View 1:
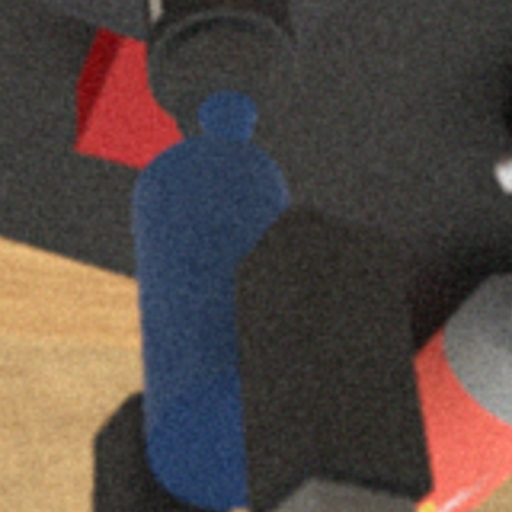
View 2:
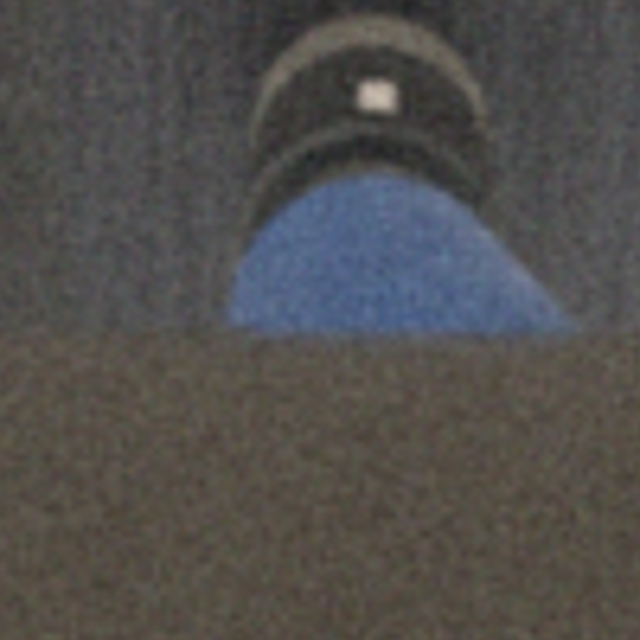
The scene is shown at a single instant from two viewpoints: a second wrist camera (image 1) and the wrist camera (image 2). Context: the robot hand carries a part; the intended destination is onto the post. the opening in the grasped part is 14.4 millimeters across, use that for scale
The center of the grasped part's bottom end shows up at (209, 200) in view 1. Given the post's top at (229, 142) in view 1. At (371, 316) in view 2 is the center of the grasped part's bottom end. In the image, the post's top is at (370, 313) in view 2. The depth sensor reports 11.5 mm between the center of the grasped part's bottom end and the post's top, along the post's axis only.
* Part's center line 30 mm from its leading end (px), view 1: (237, 388)
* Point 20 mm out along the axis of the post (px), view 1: (242, 267)
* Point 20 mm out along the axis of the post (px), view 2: (370, 421)
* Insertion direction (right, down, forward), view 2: [-0.08, -0.30, 0.95]
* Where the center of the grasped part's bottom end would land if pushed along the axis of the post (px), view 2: (371, 261)
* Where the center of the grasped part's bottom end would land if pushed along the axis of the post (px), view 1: (204, 131)

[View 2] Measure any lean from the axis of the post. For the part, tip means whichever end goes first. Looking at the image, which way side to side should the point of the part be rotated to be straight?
Right

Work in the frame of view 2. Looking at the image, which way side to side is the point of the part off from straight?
Left

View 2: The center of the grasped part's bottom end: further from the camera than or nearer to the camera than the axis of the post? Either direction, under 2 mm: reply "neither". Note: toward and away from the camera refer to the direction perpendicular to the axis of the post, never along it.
Nearer

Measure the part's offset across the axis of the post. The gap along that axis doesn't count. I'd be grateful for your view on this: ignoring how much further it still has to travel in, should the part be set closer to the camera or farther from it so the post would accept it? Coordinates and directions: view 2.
farther

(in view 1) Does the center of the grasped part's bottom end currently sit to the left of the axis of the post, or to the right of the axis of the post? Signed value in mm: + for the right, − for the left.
-2.8

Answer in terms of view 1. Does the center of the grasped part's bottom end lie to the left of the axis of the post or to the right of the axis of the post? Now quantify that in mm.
Left, 2.8 mm
